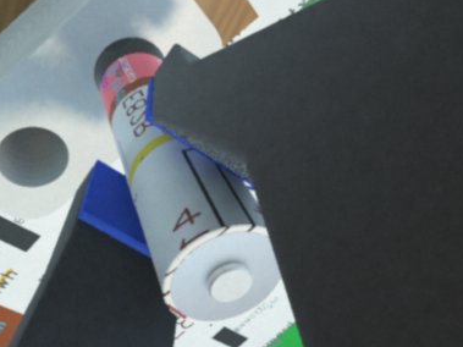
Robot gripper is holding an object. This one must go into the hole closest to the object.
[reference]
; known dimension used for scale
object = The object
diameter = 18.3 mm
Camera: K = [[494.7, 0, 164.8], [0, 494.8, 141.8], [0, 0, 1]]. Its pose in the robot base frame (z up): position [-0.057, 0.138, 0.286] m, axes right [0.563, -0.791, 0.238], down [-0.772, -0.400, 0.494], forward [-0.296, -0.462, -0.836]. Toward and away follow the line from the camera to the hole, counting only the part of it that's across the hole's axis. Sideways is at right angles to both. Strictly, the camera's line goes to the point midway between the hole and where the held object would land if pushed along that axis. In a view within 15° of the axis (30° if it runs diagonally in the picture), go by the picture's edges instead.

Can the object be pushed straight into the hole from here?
Yes. It's lined up and straight, so guide it straight in.

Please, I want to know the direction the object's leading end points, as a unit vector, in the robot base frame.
[0.00, 0.00, -1.00]

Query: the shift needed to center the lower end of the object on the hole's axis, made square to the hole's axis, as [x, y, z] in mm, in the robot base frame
[0.2, -0.1, 0.0]

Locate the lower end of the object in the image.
(137, 87)

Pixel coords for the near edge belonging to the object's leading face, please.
(122, 56)

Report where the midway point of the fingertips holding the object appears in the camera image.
(166, 148)

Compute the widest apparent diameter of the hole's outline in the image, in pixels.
74 px

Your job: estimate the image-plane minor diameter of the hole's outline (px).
68 px

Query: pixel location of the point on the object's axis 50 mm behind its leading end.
(196, 212)

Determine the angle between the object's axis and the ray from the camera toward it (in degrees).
26°

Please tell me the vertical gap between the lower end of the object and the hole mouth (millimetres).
9.4 mm

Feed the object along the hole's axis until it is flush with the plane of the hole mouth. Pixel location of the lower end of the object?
(130, 73)

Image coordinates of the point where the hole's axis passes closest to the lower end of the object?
(137, 87)

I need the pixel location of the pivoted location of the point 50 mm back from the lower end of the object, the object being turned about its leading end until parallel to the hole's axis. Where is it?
(195, 211)
